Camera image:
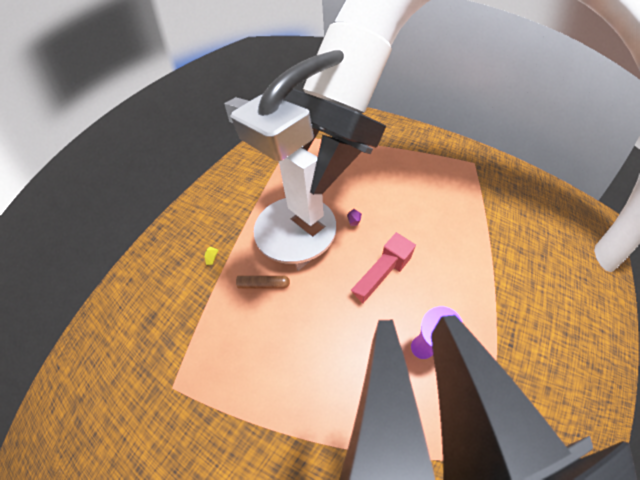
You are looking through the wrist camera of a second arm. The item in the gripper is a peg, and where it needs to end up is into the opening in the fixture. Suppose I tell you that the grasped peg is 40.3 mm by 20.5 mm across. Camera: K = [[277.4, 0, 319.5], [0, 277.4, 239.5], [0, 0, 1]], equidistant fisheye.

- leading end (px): (305, 211)
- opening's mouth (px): (307, 222)
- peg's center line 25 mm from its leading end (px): (303, 196)
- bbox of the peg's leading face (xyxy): [287, 199, 323, 225]
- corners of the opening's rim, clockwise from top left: (289, 218), (303, 209), (326, 226), (312, 237)
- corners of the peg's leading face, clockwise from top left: (287, 208), (300, 199), (323, 215), (310, 225)
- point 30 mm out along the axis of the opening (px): (305, 205)
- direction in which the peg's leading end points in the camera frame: [0.05, 0.60, 0.80]
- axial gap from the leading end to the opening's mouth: 19.7 mm
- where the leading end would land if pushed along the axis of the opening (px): (306, 222)
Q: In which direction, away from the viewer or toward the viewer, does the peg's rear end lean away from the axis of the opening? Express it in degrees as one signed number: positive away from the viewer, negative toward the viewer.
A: 0
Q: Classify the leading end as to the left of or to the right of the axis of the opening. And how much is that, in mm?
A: 0.8 mm left
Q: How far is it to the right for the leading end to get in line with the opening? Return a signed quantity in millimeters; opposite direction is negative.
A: +0.8
